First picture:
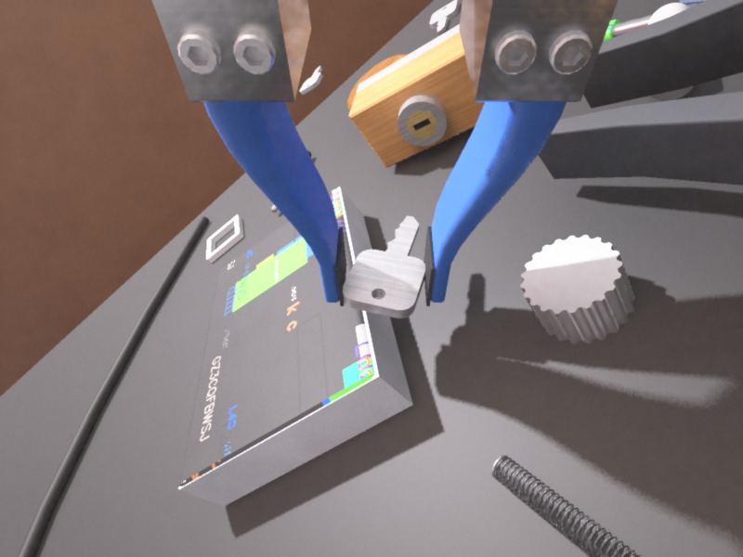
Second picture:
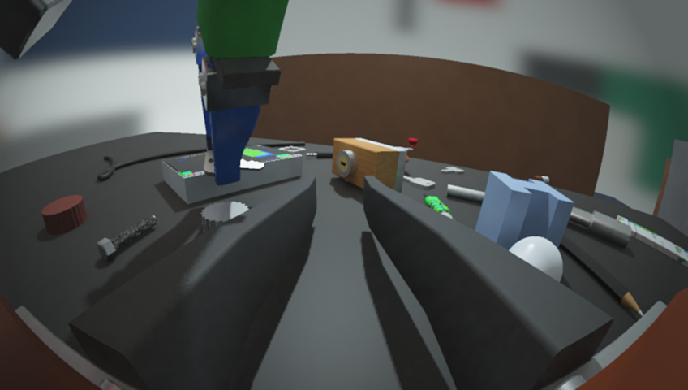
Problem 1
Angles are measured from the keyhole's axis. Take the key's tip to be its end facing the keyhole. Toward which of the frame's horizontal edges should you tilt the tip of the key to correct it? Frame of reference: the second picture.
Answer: Toward the top edge
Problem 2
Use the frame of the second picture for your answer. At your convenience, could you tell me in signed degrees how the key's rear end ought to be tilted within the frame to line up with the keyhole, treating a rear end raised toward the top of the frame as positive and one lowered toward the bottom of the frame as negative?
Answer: -8.7°
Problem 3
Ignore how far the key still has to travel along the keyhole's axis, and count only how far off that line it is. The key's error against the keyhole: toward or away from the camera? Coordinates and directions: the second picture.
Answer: Toward
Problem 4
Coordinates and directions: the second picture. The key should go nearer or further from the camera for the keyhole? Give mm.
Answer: Further, 4 mm.
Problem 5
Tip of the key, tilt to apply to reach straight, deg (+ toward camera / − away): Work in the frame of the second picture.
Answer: -4.4°
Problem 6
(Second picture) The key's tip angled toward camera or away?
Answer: toward
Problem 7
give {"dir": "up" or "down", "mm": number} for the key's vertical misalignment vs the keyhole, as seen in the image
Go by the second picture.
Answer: {"dir": "up", "mm": 3}
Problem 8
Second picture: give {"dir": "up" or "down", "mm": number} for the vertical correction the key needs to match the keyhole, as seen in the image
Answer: {"dir": "down", "mm": 3}
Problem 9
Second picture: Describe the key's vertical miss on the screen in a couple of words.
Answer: Too far up
